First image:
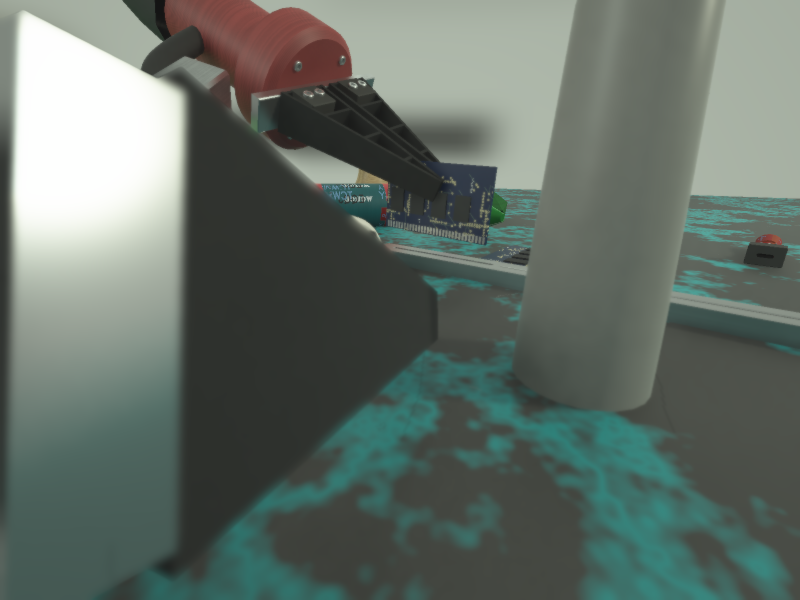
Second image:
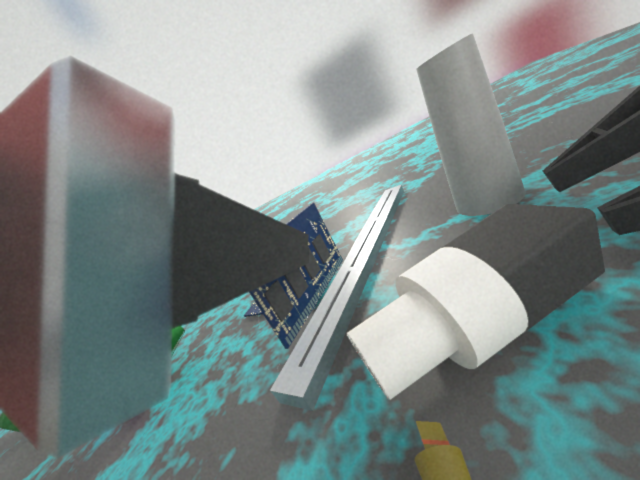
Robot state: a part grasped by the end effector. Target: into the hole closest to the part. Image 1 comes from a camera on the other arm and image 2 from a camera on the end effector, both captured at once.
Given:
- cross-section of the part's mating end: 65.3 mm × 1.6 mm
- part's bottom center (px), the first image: [432, 234]
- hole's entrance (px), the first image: [438, 255]
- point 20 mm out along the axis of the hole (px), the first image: [440, 219]
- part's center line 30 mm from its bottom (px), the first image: [437, 179]
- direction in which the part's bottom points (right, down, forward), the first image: [-0.06, 0.93, 0.35]
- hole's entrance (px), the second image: [329, 309]
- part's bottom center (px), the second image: [320, 295]
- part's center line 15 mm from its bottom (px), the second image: [306, 270]
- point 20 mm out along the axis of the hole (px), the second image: [310, 278]
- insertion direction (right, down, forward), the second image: [0.48, 0.83, 0.29]
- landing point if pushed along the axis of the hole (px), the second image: [331, 313]
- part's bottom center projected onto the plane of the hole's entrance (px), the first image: [431, 255]
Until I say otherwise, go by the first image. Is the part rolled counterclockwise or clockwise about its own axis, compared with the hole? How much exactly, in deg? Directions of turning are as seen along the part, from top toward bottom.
counterclockwise, 2.4°
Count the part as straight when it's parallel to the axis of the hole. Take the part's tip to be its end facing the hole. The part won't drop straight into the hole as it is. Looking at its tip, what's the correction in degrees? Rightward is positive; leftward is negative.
+2.9°
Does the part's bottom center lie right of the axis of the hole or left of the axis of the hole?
left
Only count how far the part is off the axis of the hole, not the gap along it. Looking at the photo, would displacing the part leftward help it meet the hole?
No
